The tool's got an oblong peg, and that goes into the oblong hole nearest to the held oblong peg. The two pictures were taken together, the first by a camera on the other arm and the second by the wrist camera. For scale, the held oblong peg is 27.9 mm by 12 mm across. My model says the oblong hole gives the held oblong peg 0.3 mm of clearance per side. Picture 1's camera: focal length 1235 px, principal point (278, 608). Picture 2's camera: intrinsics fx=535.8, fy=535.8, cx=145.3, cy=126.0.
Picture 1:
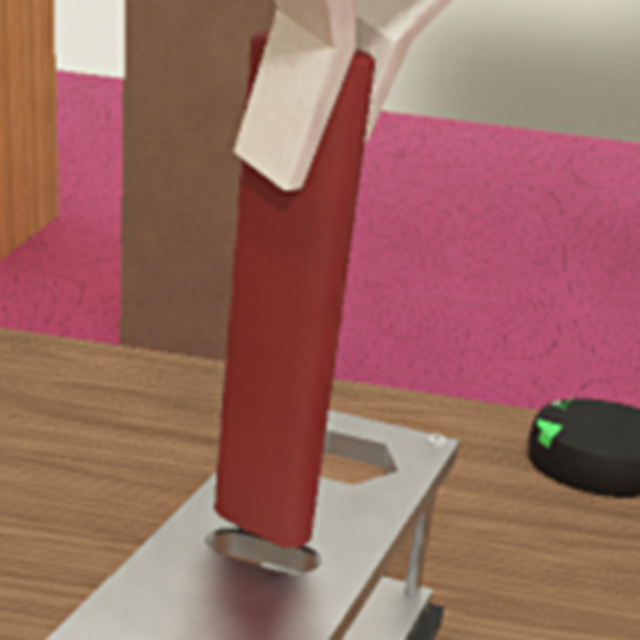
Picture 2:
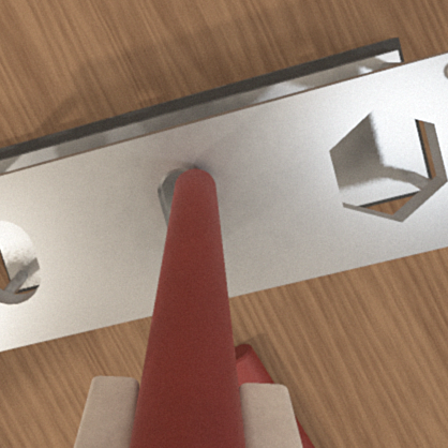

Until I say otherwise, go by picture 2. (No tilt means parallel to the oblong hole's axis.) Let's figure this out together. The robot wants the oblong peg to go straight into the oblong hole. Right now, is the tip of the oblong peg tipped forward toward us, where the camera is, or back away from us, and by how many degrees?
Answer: Forward toward us, 1.8 degrees.

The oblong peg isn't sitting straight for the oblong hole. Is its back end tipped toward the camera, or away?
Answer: Away

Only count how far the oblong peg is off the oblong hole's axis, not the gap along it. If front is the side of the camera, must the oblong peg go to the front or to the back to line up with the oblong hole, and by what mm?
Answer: To the back, 2.3 mm.

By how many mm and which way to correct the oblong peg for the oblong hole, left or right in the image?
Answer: 1.9 mm left

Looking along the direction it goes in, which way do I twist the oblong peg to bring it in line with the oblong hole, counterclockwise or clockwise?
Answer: Twist it 16.0° counterclockwise.
